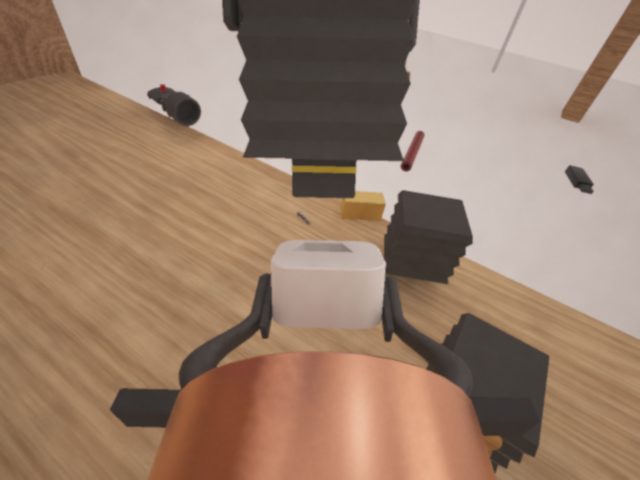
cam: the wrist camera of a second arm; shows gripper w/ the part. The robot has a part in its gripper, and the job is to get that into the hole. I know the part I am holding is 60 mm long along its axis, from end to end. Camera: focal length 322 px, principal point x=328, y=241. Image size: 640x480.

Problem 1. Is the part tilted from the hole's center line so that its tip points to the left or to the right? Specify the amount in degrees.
0.0°
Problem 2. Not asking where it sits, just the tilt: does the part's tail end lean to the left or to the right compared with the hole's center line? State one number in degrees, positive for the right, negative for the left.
0.0
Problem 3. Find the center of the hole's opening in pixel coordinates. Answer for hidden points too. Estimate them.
x=323, y=247
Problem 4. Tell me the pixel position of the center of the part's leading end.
x=323, y=195
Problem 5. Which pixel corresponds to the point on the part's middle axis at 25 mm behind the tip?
x=325, y=122
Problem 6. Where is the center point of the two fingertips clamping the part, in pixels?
x=326, y=41
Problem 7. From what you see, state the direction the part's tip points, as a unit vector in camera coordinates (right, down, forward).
[-0.02, 0.96, 0.27]
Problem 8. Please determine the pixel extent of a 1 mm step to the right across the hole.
2.7
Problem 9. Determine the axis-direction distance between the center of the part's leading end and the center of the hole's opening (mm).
19
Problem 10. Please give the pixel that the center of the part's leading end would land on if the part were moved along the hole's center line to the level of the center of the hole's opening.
x=322, y=247
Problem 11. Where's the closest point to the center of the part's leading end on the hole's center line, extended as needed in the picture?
x=324, y=195
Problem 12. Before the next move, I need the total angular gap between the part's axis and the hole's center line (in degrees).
0.0
